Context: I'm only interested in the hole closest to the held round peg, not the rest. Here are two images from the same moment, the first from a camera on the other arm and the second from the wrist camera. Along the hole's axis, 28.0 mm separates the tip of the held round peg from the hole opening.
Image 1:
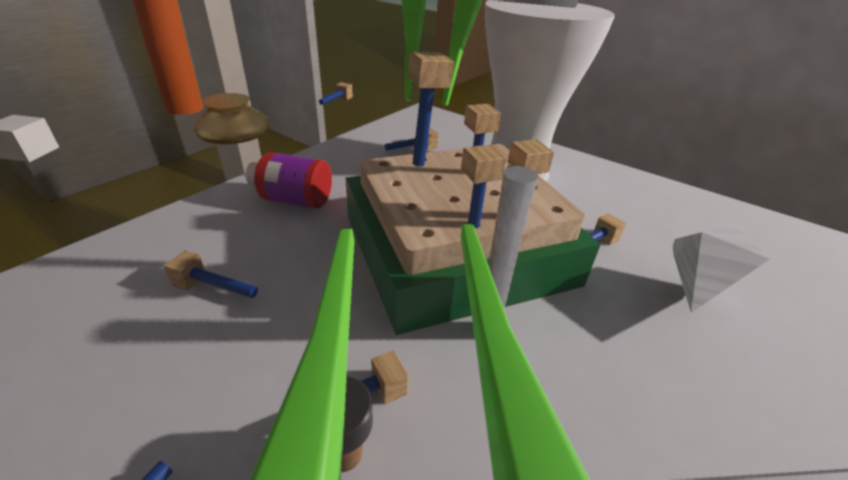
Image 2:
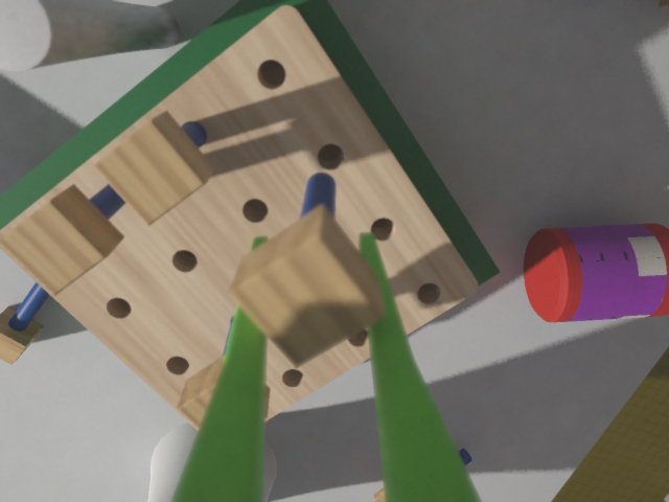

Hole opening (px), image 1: x=410, y=206
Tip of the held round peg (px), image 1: x=418, y=163
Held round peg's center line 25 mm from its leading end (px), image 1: x=423, y=119
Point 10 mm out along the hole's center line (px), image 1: x=410, y=191
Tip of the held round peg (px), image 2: x=321, y=186
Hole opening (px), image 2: x=330, y=157
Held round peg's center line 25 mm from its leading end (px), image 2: x=316, y=225
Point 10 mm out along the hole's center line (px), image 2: x=332, y=165
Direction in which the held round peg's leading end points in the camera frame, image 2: [0.01, -0.42, 0.91]
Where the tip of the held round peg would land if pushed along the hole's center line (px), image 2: x=318, y=159
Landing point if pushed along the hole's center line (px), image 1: x=416, y=206
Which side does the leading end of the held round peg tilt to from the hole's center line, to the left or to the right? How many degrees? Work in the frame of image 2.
3.7° right
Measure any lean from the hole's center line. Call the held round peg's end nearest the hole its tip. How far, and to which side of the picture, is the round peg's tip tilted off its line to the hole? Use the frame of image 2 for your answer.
3.7° to the right
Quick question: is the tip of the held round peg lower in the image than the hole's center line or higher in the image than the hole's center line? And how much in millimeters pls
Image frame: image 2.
0.7 mm lower
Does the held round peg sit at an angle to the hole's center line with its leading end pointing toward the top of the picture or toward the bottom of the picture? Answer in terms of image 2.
Up
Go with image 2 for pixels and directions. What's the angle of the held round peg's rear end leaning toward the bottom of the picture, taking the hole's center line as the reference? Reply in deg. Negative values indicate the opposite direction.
1.6
